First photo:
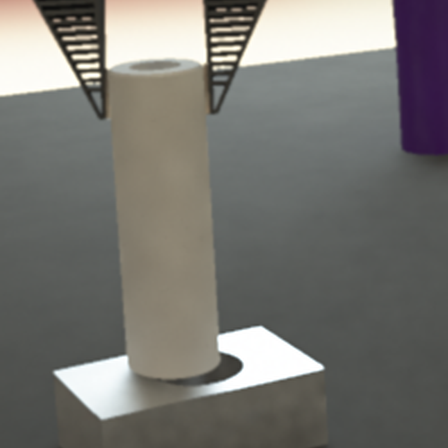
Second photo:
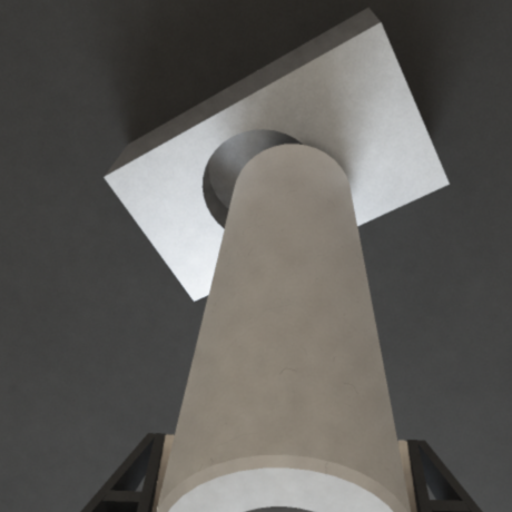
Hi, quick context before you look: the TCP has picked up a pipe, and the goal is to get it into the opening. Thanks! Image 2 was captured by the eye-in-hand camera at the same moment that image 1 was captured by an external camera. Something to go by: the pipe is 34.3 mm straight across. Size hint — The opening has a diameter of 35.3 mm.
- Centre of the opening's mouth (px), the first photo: [196, 366]
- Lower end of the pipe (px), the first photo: [173, 360]
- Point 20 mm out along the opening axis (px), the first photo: [192, 314]
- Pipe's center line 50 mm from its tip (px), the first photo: [165, 230]
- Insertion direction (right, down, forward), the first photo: [0.08, 0.98, 0.15]
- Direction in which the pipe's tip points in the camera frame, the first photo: [0.07, 0.99, 0.15]
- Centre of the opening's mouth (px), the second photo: [262, 189]
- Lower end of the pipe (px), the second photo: [292, 201]
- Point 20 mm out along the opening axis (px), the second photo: [259, 219]
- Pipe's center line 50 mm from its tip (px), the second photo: [289, 295]
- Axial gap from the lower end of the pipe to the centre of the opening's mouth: 1.4 mm
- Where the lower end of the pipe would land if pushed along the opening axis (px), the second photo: [292, 199]
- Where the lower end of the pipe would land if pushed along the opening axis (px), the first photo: [173, 364]
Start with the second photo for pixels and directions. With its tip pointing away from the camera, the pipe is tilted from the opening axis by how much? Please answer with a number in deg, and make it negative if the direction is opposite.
0
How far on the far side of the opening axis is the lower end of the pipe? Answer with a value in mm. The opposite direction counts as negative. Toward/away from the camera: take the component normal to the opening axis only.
+2.6
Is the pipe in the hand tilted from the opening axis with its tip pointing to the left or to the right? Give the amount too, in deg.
0 degrees
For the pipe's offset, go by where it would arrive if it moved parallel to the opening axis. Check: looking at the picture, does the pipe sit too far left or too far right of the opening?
Too far right
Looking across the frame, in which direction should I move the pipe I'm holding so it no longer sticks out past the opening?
To the left.
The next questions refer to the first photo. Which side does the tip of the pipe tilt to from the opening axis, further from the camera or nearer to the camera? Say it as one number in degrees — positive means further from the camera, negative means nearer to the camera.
0
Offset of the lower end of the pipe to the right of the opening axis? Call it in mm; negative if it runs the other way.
-8.2
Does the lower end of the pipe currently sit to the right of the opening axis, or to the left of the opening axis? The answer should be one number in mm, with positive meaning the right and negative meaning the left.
-8.2
